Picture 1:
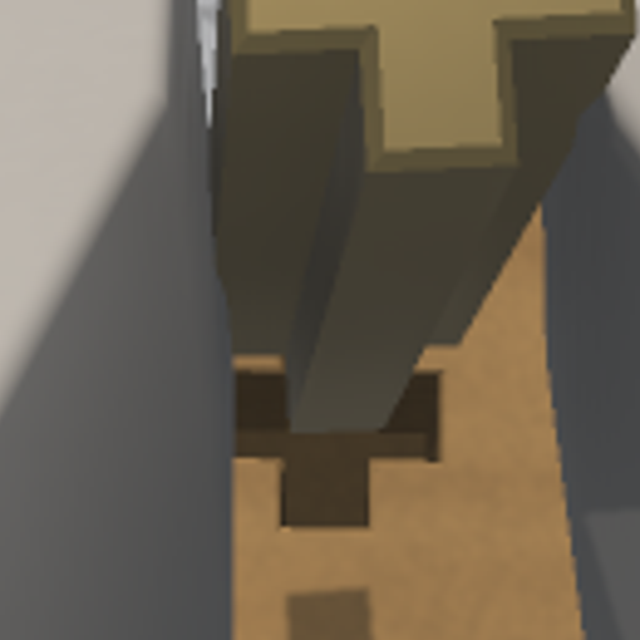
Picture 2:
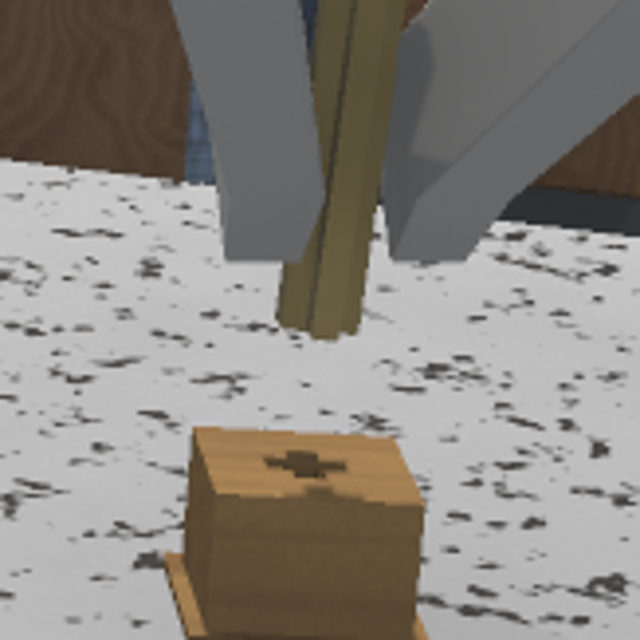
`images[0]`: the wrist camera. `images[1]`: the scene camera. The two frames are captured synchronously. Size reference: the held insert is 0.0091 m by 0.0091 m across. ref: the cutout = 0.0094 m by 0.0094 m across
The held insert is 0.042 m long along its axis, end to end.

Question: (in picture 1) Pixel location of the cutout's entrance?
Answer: (326, 415)
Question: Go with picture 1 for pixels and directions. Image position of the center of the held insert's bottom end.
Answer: (329, 309)
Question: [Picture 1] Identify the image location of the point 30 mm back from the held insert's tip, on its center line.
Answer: (391, 100)
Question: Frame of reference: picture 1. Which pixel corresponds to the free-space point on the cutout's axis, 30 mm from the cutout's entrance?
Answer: (330, 261)
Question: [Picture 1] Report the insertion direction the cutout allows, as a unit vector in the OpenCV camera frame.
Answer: [0.09, 0.14, 0.99]
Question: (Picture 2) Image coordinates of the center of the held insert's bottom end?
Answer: (316, 328)
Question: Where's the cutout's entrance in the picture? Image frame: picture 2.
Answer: (306, 464)
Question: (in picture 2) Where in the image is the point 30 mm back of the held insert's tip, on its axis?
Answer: (351, 78)
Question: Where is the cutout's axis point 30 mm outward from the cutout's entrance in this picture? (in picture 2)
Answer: (328, 214)
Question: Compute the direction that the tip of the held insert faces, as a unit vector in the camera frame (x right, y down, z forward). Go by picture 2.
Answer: [-0.09, 0.97, 0.22]
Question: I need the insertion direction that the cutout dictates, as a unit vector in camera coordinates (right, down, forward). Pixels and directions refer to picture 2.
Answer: [-0.04, 0.98, 0.21]
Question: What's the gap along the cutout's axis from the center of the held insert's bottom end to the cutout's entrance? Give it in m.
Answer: 0.016 m
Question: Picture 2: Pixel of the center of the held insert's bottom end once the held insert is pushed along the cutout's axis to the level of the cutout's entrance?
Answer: (305, 460)
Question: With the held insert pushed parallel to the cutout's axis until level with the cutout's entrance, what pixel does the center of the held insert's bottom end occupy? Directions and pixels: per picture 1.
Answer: (327, 384)
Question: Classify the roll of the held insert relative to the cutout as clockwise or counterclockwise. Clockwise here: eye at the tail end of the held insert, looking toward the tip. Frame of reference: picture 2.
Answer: counterclockwise
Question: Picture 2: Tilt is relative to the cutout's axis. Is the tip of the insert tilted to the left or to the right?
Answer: The tip is tilted to the left.
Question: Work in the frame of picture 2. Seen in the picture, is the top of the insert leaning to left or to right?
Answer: right
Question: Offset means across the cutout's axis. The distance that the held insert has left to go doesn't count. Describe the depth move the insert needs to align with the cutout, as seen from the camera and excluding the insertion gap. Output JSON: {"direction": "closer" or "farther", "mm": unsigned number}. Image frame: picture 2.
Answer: {"direction": "closer", "mm": 1}
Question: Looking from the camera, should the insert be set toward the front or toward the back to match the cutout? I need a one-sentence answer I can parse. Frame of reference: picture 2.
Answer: It should be set toward the front.
